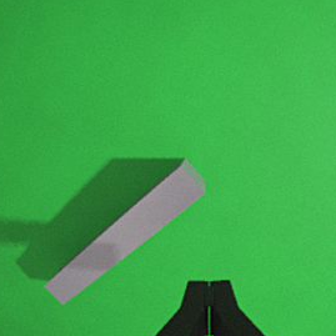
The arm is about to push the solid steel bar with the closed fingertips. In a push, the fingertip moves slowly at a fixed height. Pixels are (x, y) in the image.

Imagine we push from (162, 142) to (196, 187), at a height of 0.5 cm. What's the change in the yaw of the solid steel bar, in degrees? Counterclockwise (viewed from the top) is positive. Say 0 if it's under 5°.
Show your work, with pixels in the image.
In the image, it goes mostly down.
The center of mass is at (115, 239). Projected to the push's height, it's at (120, 233).
The push's line passes right of the center of mass.
Pushing down, right of the center of mass, turns it clockwise.
Answer: -19
